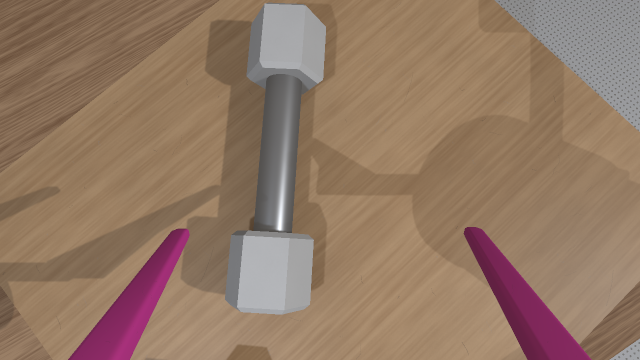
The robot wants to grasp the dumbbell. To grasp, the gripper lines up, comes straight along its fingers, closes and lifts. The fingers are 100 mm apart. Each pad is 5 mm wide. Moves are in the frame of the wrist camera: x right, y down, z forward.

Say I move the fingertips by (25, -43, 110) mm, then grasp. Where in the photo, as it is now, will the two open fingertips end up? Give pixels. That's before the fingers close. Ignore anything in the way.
(285, 144) and (436, 142)

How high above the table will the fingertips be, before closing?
16 mm

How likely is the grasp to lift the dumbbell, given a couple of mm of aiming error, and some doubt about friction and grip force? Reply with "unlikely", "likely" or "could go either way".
unlikely
